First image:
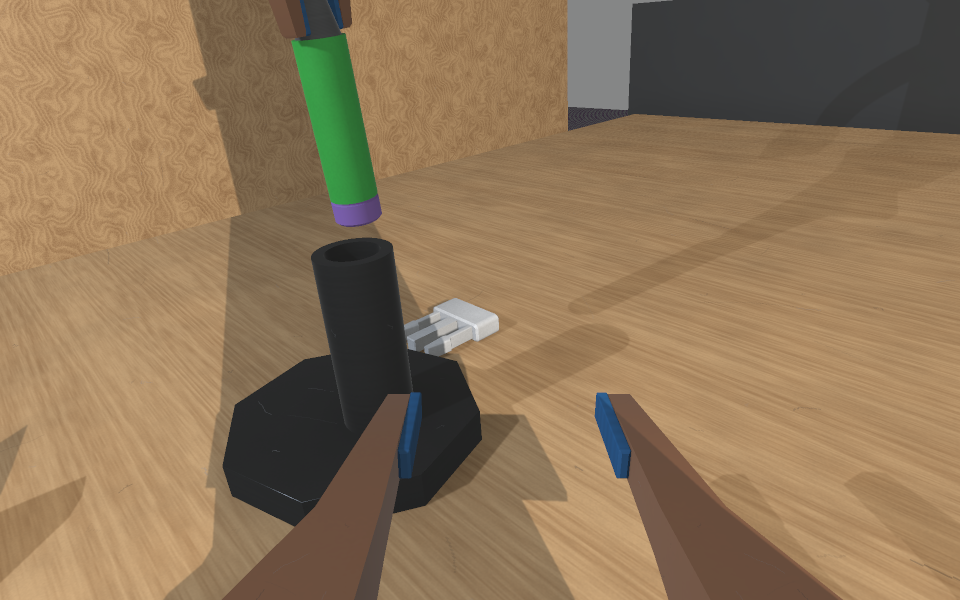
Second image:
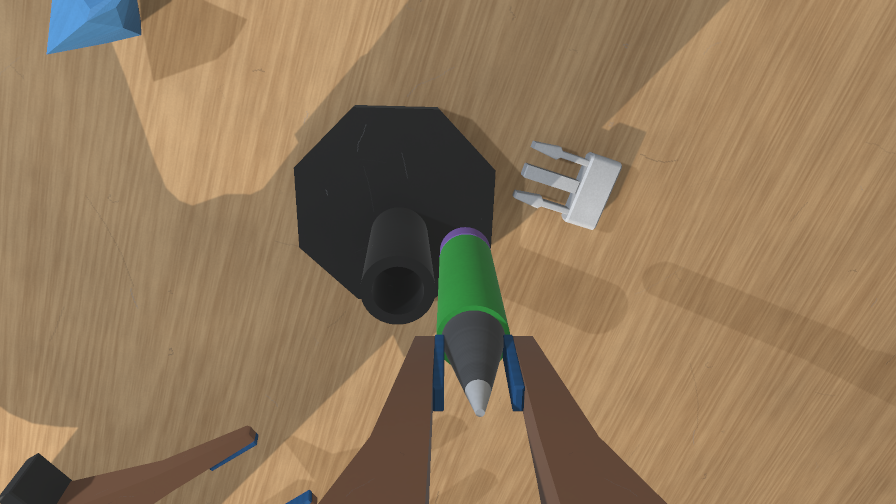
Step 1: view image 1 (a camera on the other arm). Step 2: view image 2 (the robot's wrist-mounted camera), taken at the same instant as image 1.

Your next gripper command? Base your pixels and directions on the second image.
Tilt the held marker's rear end 5° right, pivoting on its leading end. Shift the held marker 0.0244 m left and 0.0125 m away from the camera. Then push it straight in.
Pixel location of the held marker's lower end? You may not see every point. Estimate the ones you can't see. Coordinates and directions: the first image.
[359, 218]
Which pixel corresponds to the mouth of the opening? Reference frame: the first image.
[352, 251]
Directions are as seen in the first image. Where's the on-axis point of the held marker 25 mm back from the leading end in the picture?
[343, 150]
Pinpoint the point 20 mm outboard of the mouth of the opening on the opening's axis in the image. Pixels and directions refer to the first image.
[341, 189]
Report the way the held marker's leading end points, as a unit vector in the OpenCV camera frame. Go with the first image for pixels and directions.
[0.11, 0.87, 0.49]
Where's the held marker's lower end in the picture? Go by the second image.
[465, 250]
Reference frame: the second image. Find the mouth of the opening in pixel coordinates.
[398, 291]
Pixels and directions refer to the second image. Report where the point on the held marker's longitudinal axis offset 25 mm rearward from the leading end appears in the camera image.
[467, 278]
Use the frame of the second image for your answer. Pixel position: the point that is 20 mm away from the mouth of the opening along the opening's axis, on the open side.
[397, 317]
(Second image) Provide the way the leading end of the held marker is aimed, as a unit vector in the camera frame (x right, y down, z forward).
[0.00, -0.33, 0.94]
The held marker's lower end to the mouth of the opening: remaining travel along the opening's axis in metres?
0.0024 m
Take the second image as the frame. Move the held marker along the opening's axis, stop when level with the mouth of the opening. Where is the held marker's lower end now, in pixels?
[464, 247]
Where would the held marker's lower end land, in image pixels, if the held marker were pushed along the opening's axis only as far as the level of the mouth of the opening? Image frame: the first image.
[360, 225]
